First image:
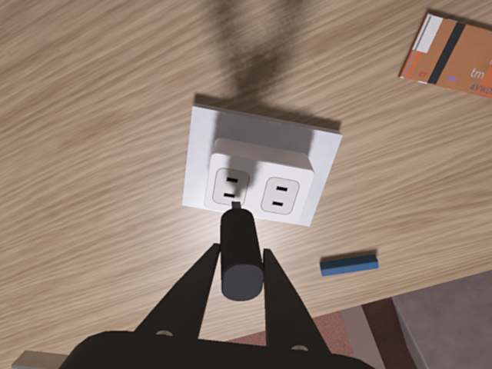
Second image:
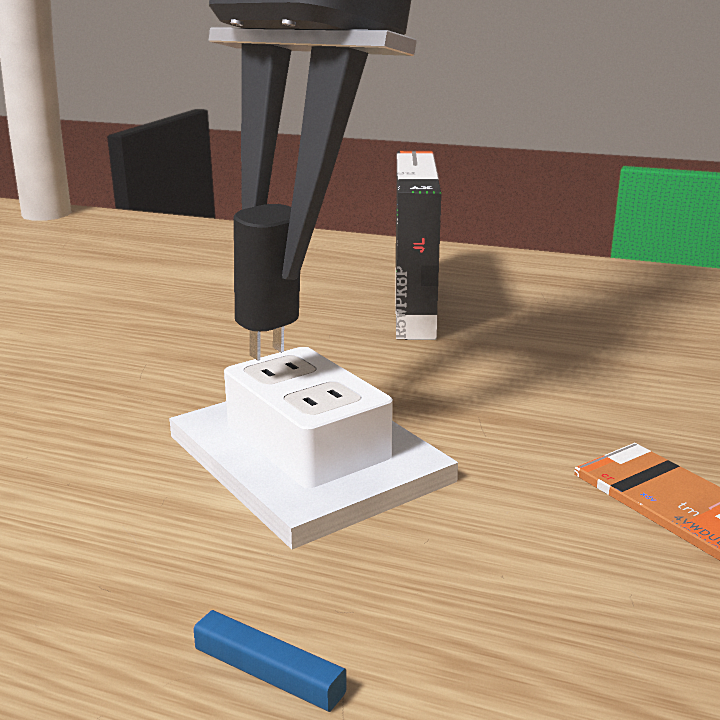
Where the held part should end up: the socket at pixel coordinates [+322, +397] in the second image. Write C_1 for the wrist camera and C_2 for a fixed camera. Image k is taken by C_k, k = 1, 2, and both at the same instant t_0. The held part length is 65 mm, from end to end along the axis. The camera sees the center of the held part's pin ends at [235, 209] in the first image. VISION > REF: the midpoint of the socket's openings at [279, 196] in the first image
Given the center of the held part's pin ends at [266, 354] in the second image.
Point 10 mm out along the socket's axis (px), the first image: [280, 203]
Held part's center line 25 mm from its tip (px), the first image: [237, 232]
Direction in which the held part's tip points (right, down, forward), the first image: [-0.09, -0.50, 0.86]
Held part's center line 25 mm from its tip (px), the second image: [267, 303]
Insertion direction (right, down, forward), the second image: [0.00, 0.91, 0.41]
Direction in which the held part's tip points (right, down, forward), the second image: [-0.06, 0.87, 0.49]
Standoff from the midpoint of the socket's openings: 12 mm
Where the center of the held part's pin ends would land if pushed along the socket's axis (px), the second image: [267, 378]
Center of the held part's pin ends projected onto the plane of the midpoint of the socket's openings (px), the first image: [235, 200]
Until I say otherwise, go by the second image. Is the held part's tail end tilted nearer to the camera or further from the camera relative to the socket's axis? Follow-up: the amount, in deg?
5 deg nearer
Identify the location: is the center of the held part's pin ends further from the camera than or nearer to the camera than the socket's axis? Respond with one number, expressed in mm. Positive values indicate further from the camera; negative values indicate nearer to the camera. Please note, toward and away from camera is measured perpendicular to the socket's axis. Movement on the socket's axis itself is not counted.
21
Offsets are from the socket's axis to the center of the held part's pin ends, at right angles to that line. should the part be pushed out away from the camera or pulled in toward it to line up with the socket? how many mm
pulled in toward the camera, 21 mm
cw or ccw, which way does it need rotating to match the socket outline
cw
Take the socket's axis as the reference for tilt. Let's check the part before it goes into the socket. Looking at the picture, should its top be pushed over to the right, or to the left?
Left
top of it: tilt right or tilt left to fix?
left
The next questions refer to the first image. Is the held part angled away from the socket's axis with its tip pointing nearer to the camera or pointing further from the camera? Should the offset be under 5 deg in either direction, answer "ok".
ok
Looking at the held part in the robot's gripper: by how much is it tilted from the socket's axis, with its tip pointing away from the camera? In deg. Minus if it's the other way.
-1
